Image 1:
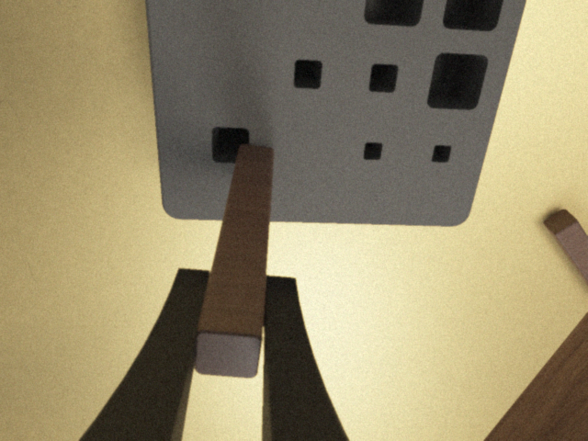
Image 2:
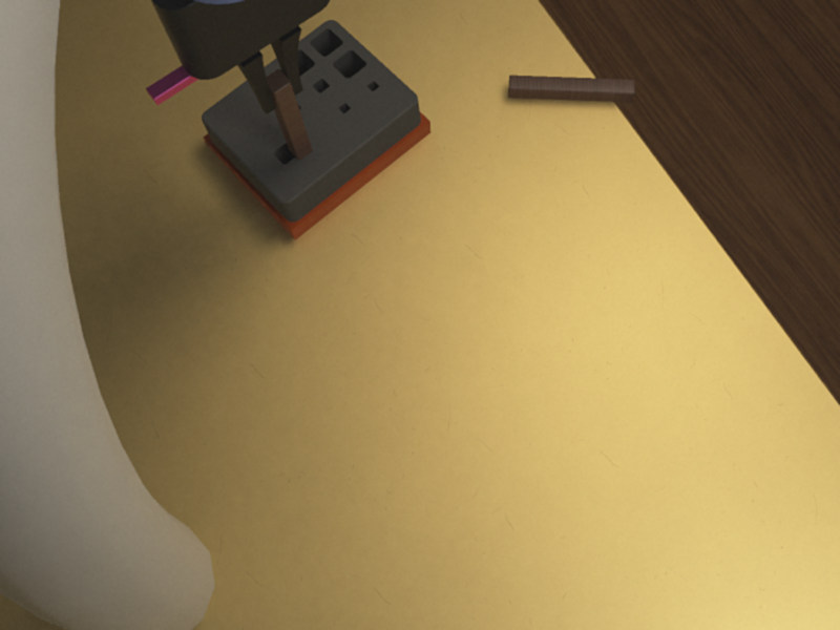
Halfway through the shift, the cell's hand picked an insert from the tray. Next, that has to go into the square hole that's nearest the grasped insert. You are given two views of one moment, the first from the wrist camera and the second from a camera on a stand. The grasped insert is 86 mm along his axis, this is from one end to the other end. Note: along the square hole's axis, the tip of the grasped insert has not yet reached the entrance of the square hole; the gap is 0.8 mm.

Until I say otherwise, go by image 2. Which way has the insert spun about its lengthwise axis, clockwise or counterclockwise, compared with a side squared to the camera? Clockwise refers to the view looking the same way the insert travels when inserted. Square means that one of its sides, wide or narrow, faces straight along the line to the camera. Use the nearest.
Counterclockwise
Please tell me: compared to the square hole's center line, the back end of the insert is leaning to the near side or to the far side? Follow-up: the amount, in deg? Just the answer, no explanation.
Near side, 6 deg
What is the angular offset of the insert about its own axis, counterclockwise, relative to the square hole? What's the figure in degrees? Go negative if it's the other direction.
-4
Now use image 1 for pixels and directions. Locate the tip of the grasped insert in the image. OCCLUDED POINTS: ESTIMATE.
(255, 161)
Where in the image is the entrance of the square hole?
(230, 145)
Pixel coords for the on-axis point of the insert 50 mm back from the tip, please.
(243, 245)
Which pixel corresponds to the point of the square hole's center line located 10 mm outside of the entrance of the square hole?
(228, 155)
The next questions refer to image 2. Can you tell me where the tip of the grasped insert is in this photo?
(300, 149)
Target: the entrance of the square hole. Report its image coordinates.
(286, 153)
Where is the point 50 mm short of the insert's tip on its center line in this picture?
(287, 111)
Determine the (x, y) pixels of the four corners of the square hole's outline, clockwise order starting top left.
(272, 153), (287, 141), (299, 153), (284, 165)
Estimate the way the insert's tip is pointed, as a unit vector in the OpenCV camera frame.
[0.05, 0.30, 0.95]
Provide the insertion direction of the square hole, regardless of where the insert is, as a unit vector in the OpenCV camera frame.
[0.08, 0.39, 0.92]
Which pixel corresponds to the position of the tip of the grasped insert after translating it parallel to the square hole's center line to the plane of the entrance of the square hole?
(301, 150)
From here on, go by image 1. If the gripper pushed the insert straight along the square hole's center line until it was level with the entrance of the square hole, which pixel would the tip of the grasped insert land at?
(255, 160)
